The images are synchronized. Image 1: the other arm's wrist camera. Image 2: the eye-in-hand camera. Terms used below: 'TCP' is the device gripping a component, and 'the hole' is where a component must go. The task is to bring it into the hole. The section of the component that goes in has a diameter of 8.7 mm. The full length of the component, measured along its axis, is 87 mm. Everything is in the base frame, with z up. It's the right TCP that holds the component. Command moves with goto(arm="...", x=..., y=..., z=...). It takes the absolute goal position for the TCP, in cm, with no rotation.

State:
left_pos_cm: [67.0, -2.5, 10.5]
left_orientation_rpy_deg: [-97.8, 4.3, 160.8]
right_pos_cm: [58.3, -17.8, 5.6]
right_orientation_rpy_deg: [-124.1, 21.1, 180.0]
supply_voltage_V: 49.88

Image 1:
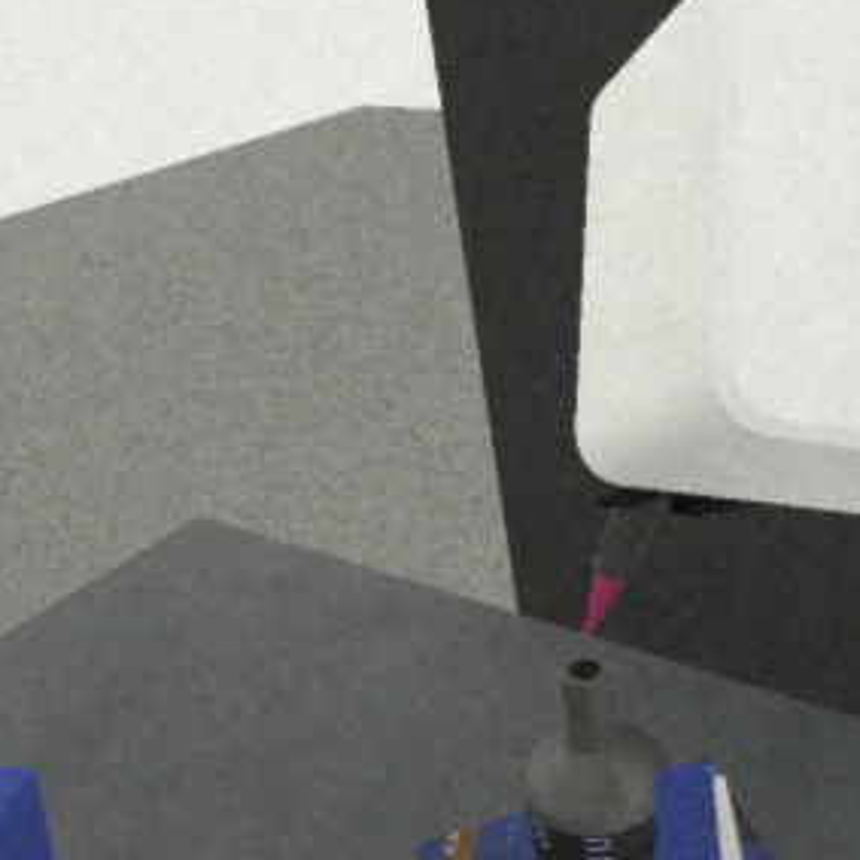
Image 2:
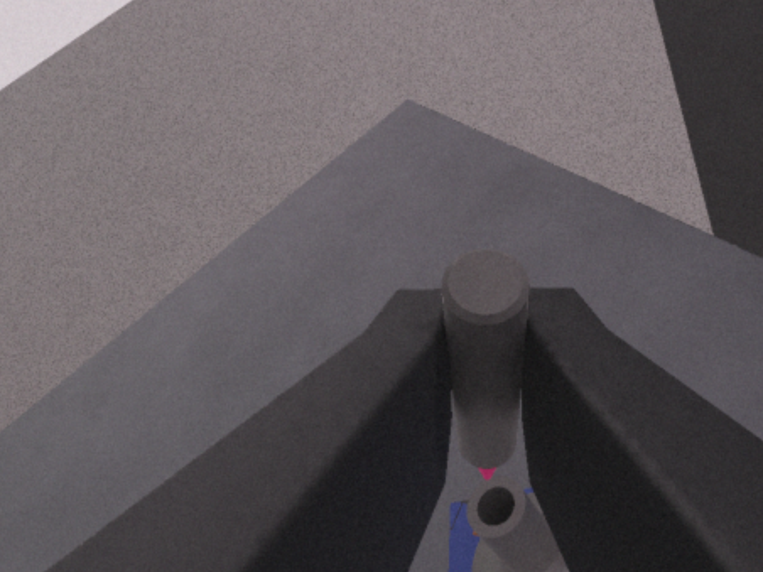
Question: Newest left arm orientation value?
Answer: [-97.8, 4.3, 160.8]
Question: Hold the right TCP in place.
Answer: goto(arm="right", x=58.3, y=-17.8, z=5.6)
